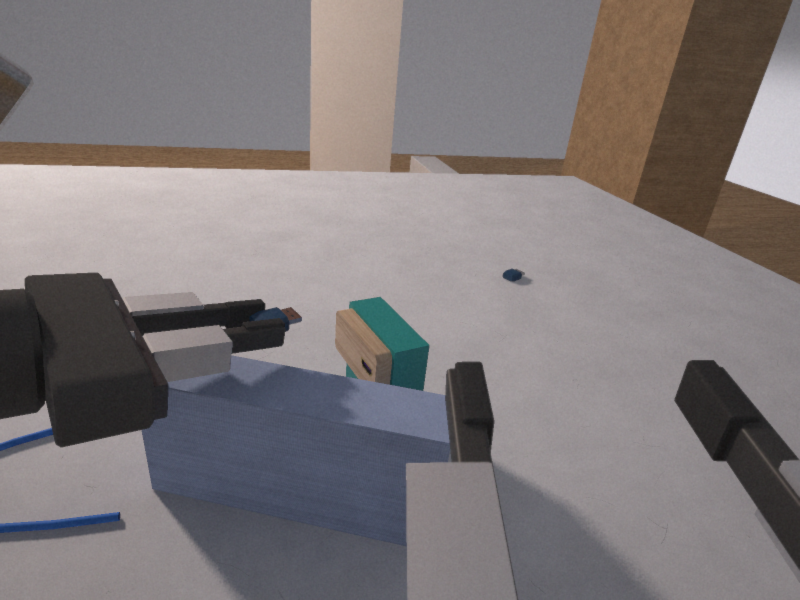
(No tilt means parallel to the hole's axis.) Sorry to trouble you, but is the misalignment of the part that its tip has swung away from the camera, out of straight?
Yes

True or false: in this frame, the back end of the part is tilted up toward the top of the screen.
False

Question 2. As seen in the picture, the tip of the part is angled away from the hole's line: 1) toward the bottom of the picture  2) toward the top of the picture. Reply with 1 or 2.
2

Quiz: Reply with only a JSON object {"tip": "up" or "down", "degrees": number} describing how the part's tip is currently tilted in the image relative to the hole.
{"tip": "up", "degrees": 5}

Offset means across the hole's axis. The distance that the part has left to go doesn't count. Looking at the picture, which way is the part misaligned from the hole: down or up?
Up
